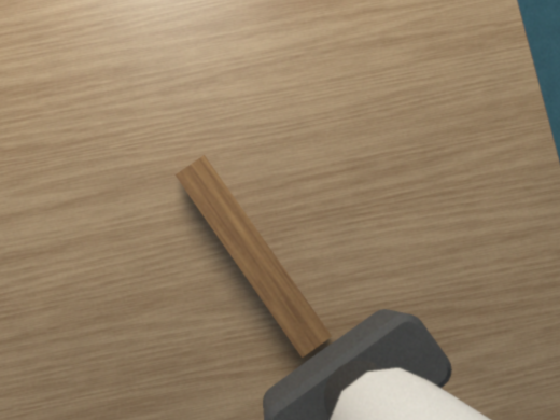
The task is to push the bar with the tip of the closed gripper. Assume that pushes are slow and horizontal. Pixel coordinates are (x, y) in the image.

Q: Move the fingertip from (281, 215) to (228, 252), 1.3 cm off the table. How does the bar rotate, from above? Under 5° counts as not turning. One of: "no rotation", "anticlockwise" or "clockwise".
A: anticlockwise
